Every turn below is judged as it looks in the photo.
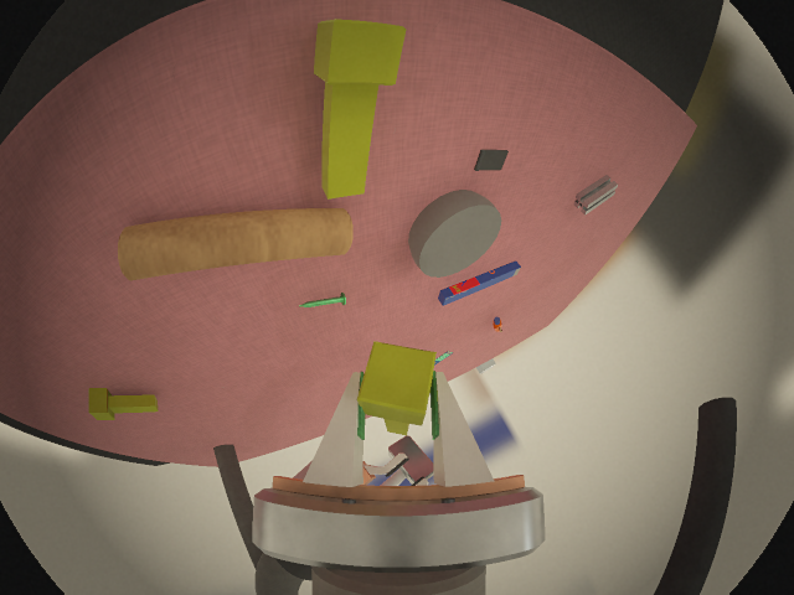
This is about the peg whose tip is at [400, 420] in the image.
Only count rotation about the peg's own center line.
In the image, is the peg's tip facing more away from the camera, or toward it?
Away

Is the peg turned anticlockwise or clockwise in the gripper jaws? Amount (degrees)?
Clockwise, 12.4°
